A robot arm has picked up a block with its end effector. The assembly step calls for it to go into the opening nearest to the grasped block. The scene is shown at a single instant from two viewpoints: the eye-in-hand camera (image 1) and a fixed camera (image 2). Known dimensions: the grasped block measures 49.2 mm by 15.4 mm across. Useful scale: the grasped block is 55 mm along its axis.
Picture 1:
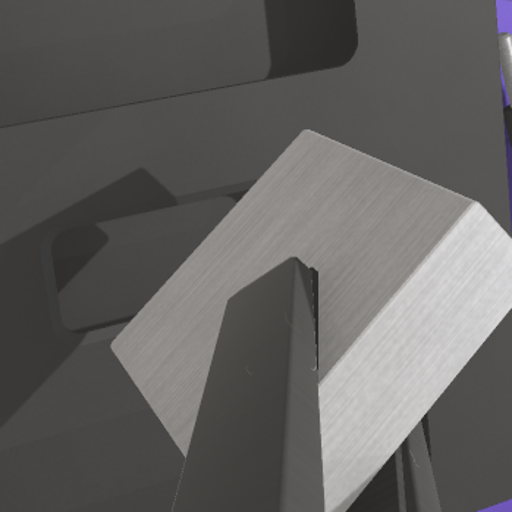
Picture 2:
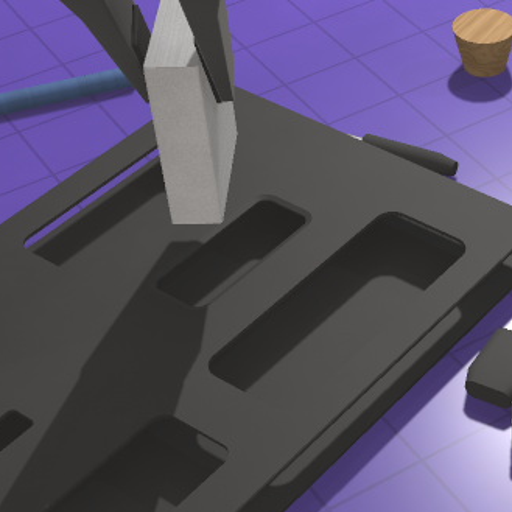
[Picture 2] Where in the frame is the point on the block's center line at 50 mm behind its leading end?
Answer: (183,36)

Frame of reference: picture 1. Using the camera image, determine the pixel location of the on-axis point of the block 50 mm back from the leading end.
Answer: (371,368)

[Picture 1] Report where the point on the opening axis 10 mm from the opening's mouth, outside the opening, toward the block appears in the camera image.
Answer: (213,270)

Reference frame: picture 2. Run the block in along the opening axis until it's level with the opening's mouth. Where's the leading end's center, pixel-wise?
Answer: (217,240)

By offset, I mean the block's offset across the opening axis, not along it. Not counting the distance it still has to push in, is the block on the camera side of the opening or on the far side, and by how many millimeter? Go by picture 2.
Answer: On the far side, 5 mm.

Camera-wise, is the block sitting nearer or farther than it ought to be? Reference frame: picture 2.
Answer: farther

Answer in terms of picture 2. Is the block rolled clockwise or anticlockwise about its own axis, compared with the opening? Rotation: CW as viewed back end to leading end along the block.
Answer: Anticlockwise

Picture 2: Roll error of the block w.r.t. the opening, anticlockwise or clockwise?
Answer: Anticlockwise

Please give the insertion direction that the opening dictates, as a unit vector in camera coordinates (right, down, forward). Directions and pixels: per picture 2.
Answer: [0.01, 0.70, 0.71]

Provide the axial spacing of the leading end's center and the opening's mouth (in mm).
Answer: 26 mm

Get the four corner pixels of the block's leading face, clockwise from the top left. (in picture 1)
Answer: (306,126), (360,183), (171,399), (107,345)

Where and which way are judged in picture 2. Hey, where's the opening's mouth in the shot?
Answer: (232,249)

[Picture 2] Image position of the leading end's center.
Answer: (205,176)

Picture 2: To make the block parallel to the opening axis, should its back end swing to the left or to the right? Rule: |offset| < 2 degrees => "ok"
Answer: ok

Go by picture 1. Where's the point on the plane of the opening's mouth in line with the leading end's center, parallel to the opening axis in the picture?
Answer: (195,219)

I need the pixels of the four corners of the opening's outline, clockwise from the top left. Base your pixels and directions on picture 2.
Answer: (150,283), (263,195), (310,217), (198,308)

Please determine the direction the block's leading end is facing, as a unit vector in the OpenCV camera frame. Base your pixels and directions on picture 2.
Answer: [0.00, 0.73, 0.69]

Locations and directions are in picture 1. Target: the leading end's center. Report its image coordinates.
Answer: (239,261)

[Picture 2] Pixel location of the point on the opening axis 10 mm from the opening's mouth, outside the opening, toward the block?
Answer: (228,225)

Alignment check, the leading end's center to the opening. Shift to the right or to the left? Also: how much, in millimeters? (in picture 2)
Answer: Right, 4 mm

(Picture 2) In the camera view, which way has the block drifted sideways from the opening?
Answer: To the left

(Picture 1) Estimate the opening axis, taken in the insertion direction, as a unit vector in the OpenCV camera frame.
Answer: [-0.38, -0.14, 0.91]

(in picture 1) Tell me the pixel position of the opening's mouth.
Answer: (197,254)

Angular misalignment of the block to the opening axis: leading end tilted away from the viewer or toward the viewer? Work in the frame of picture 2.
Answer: Toward

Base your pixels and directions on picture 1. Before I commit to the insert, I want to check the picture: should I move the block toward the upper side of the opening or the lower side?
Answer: Move it toward the lower side in the picture.

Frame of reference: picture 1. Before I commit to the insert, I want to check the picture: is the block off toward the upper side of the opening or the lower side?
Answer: It's off toward the upper side in the picture.
